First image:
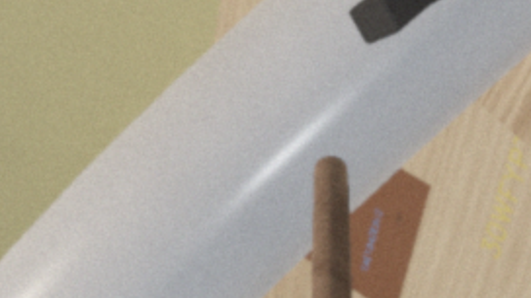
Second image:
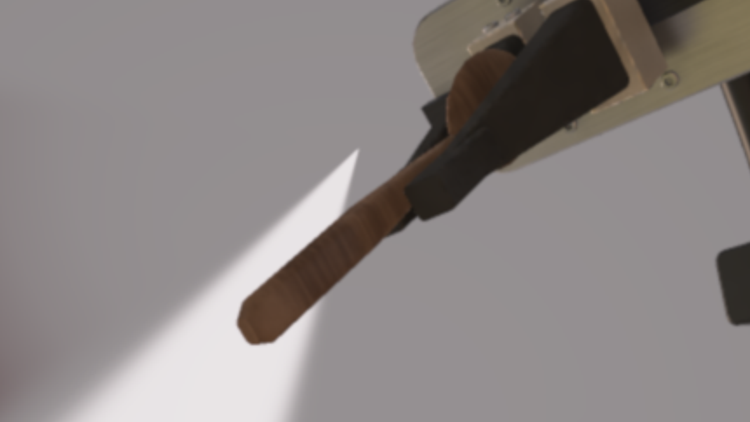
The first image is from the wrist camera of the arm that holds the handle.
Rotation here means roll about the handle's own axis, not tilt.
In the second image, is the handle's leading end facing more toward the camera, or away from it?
toward

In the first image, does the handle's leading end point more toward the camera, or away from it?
away

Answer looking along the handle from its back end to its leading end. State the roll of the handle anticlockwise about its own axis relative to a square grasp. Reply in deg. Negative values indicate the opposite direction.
+4

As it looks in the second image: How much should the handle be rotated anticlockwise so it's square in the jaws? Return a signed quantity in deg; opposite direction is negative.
+4

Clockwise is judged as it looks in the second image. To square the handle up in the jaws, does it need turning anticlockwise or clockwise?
anticlockwise
